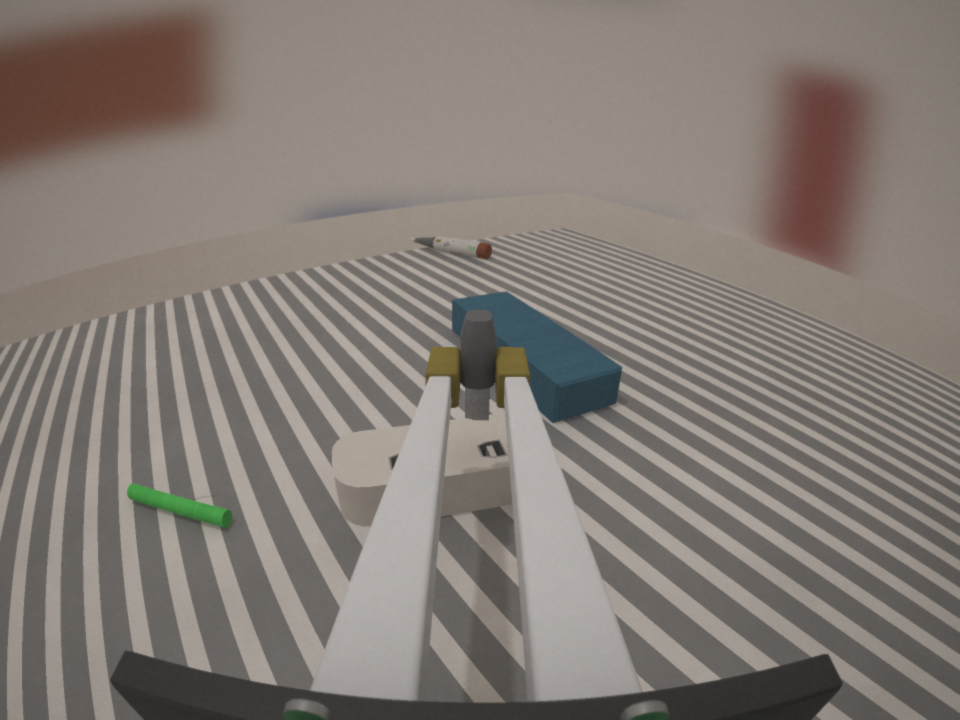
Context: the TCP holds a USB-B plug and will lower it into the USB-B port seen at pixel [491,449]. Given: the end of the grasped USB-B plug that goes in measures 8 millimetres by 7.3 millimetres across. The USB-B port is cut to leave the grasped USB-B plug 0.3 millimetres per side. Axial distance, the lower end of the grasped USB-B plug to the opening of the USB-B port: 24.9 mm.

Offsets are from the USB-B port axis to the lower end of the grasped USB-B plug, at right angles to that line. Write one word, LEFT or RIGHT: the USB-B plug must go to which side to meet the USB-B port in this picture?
RIGHT
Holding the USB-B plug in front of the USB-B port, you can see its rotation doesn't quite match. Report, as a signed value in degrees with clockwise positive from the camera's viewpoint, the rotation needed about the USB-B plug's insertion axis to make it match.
-15.1 degrees
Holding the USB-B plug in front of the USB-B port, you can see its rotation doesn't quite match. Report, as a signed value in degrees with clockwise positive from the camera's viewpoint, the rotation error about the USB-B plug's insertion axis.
+15.1 degrees
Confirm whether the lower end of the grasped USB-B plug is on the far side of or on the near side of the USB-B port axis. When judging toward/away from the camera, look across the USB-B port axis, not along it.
near side
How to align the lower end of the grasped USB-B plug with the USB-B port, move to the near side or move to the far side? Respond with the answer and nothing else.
far side
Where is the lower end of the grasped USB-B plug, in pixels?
x=476, y=413
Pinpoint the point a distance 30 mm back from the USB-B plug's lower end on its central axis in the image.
x=478, y=323
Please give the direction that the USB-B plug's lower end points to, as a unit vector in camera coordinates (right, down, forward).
[-0.02, 0.89, 0.46]
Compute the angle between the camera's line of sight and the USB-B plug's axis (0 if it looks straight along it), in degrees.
56.5 deg
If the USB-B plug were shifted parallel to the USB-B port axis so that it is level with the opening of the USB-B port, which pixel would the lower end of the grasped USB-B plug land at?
x=475, y=475
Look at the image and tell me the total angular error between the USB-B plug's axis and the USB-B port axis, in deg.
0.0 deg
